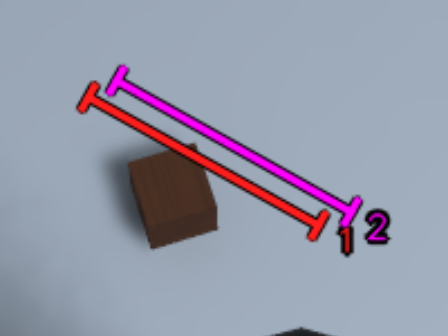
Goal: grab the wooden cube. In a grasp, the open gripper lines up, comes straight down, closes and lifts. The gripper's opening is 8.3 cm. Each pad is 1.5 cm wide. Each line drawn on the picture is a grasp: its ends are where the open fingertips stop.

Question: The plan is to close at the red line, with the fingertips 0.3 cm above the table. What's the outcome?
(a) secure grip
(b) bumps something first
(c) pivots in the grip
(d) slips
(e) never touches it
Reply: d
